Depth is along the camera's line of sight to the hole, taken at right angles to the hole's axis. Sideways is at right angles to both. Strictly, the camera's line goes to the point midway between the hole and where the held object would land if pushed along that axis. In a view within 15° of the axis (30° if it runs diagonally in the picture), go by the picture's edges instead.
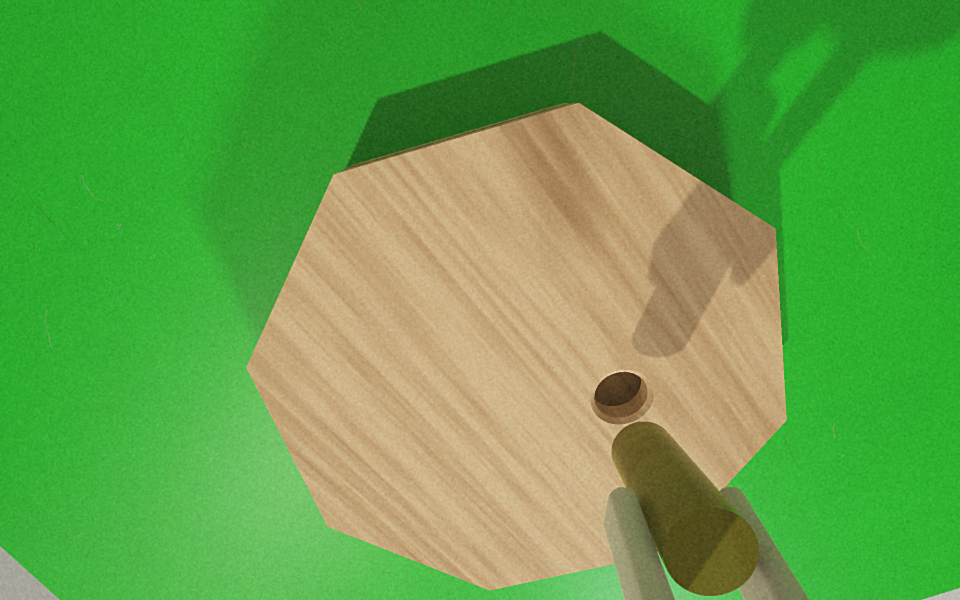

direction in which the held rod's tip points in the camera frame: [0.05, -0.11, 0.99]

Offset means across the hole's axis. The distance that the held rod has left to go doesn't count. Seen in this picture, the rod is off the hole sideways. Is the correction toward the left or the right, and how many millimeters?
Toward the right, 1 mm

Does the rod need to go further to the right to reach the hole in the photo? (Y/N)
Y
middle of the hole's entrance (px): (622, 397)
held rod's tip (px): (643, 451)

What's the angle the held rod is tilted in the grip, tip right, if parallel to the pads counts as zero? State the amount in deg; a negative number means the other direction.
4
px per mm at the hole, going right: 3.7

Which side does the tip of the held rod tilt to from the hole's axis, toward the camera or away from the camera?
away
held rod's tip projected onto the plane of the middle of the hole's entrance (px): (616, 397)
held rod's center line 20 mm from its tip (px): (671, 494)
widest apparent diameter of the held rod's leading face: 64 px
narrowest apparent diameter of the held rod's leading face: 60 px
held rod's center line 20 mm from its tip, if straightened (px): (676, 518)

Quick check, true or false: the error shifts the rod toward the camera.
True

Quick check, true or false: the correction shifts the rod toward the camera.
False
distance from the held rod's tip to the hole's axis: 2 mm
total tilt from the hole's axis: 16°
